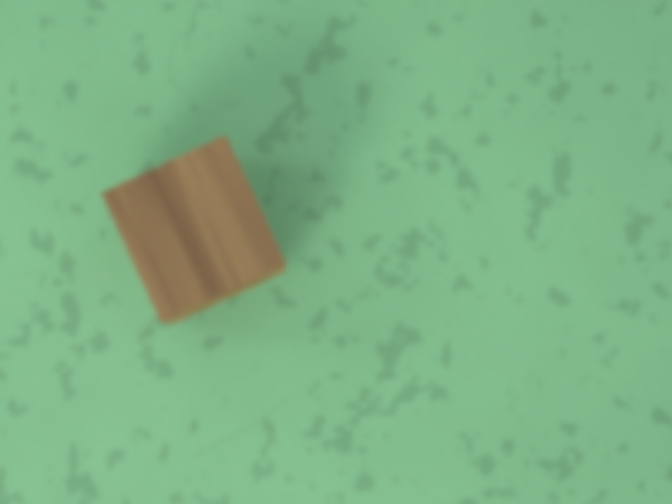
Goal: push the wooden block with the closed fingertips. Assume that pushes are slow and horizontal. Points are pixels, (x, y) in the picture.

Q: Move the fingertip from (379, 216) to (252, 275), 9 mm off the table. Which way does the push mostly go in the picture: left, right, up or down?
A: left

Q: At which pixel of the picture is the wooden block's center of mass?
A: (198, 234)

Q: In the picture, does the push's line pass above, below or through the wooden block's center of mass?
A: Below it

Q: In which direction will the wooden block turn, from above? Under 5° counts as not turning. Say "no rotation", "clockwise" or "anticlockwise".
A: clockwise
